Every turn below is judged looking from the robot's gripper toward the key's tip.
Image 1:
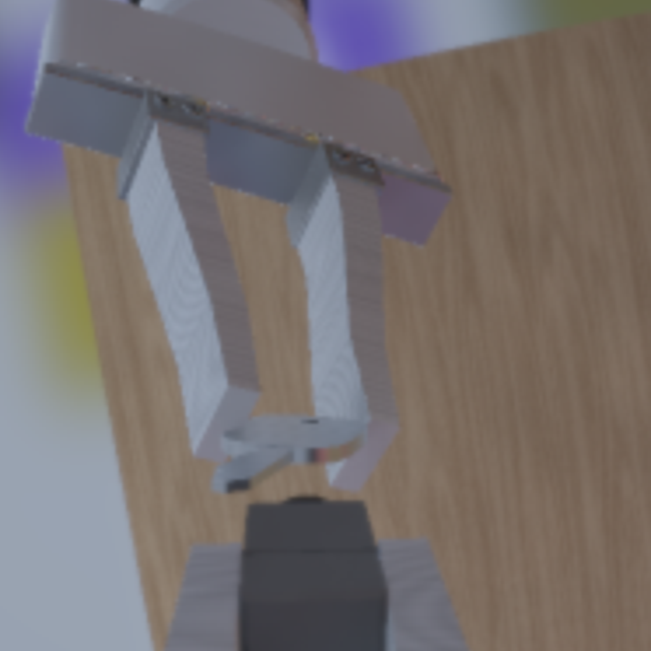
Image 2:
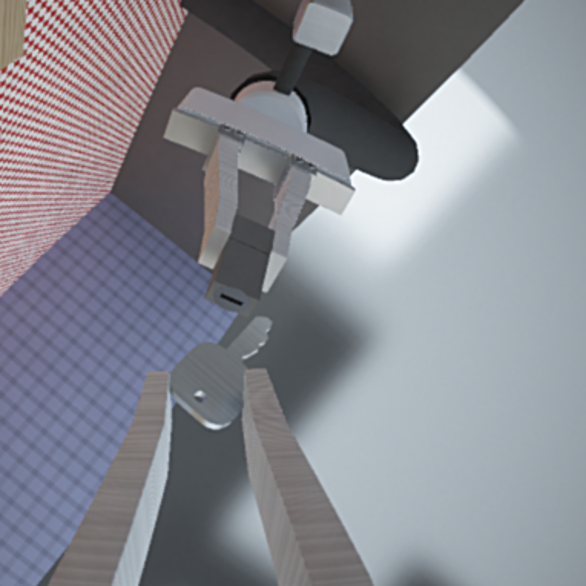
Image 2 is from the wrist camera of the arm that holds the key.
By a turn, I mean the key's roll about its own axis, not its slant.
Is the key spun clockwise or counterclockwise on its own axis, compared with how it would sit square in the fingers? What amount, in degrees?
Clockwise, 21.4°
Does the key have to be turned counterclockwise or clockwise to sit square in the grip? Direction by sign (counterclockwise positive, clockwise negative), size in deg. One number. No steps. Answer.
21.4
